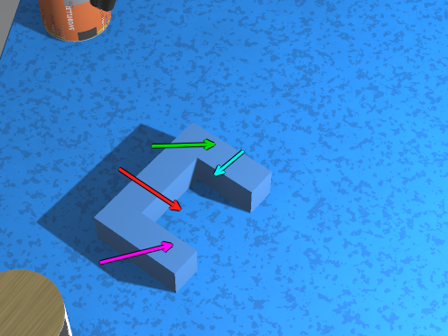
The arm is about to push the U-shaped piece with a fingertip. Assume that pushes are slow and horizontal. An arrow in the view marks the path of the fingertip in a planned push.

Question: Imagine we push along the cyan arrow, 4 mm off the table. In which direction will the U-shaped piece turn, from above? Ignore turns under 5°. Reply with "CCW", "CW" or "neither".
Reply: neither
